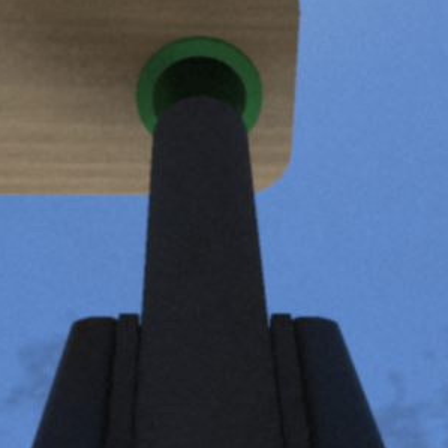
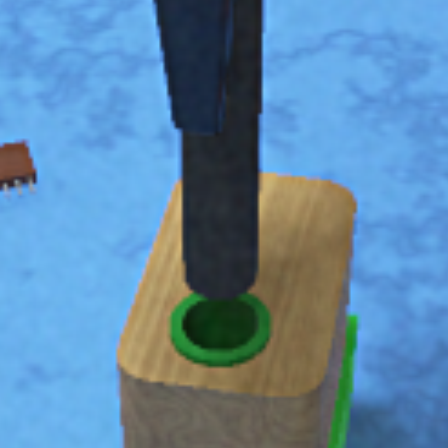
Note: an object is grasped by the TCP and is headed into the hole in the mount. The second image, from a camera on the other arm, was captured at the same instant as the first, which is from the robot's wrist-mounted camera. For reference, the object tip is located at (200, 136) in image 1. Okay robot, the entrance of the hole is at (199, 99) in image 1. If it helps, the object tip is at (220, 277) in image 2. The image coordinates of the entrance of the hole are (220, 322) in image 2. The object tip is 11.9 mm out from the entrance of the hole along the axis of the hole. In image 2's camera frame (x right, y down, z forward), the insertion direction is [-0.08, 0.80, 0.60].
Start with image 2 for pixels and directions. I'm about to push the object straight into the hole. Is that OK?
Yes. It's lined up and straight, so guide it straight in.
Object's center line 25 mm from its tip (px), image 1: (202, 234)
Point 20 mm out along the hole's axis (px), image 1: (200, 164)
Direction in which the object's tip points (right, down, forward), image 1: [0.00, -0.52, 0.85]
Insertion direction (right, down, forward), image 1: [0.00, -0.52, 0.85]
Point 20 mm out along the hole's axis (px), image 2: (220, 244)
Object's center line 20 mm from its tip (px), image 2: (220, 194)
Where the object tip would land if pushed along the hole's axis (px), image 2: (220, 322)
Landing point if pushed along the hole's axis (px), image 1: (199, 99)
